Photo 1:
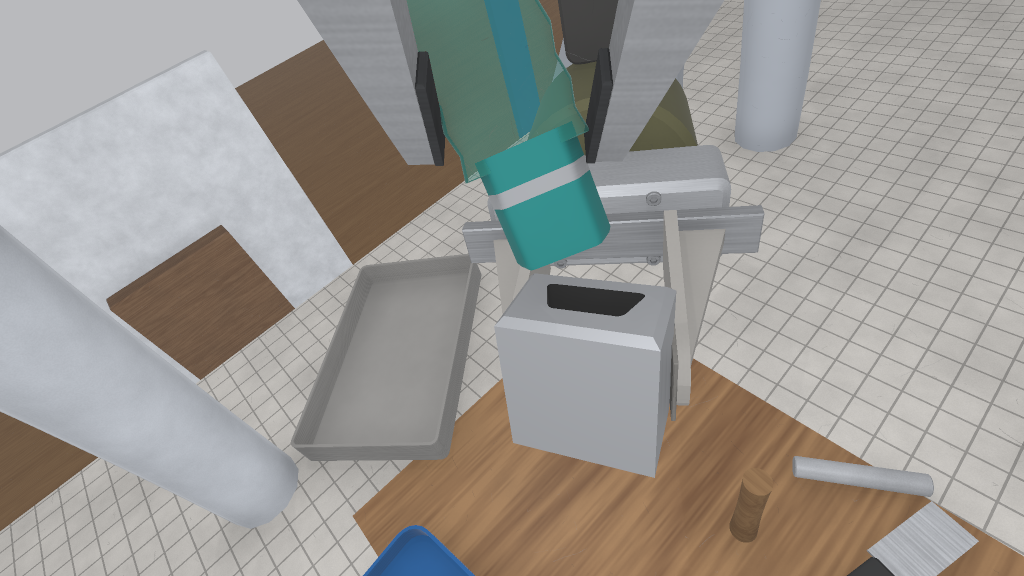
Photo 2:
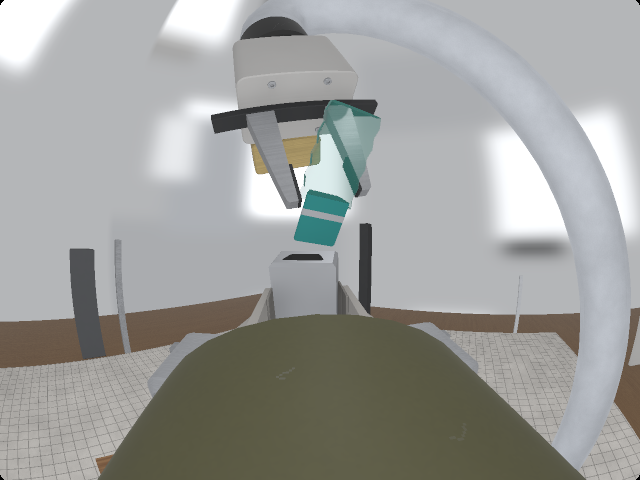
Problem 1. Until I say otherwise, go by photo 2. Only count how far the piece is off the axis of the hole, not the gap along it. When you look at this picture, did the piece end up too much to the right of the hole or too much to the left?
right
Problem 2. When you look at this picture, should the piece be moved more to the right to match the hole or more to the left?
left
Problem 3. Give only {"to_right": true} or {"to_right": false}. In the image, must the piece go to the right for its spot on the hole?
{"to_right": false}
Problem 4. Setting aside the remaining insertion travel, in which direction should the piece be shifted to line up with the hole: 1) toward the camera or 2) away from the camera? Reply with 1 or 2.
2
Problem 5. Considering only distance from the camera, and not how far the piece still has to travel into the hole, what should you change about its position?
Move it farther from the camera
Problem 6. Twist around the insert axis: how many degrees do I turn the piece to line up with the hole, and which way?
22°, clockwise
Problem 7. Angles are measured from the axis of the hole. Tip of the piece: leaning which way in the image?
Left
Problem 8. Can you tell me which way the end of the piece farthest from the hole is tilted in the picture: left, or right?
Right
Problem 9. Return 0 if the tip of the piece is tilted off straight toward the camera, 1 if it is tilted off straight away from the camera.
1
